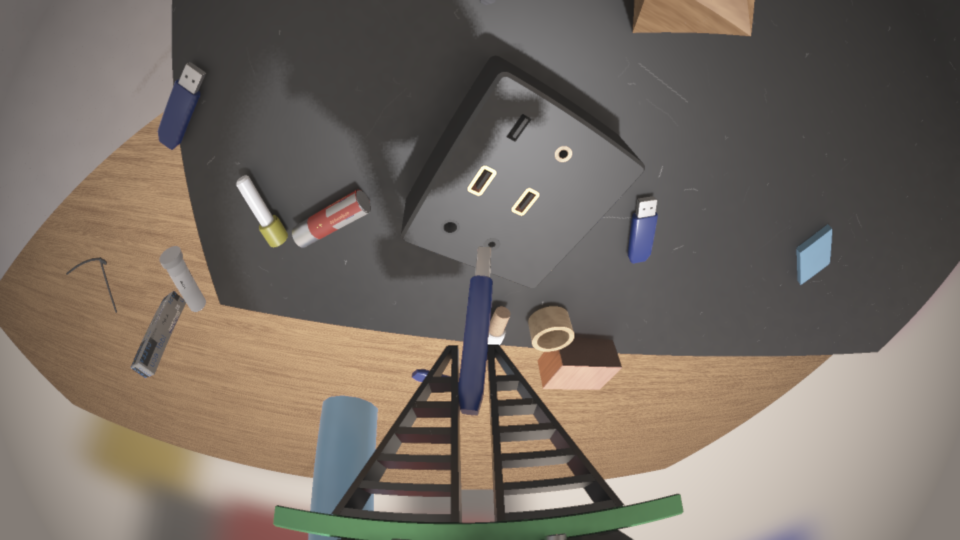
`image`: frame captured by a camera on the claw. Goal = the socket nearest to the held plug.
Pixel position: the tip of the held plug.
(484, 256)
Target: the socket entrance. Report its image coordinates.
(481, 181)
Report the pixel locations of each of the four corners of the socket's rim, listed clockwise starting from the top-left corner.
(484, 168), (493, 172), (479, 193), (470, 189)
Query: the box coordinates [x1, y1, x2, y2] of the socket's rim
[470, 168, 493, 193]
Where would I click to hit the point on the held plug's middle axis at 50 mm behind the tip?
(470, 403)
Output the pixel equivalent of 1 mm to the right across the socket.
2.3
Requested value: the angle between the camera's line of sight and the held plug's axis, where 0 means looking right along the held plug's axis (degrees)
59°
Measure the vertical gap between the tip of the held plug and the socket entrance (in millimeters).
46.8 mm
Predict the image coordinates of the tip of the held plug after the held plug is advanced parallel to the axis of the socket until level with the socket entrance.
(475, 184)
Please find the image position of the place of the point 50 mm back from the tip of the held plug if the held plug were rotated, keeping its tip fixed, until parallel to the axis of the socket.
(501, 389)
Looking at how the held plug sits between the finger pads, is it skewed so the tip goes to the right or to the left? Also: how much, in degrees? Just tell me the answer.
Right, 7°
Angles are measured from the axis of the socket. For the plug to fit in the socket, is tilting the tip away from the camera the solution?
Yes
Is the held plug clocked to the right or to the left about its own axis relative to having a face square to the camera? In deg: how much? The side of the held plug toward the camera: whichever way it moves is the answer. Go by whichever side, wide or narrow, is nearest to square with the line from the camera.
Left, 3°
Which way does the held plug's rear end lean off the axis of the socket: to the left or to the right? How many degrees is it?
Left, 11°
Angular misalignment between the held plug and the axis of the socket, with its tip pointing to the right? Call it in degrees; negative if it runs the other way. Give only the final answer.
11
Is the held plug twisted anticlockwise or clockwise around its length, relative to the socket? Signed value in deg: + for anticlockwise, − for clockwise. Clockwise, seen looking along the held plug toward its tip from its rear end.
31
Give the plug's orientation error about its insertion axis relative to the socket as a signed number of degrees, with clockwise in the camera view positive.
-31°
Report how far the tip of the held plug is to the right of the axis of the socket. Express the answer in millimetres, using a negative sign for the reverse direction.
-2.8
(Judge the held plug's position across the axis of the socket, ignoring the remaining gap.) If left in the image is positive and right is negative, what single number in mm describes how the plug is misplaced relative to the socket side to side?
+2.8 mm
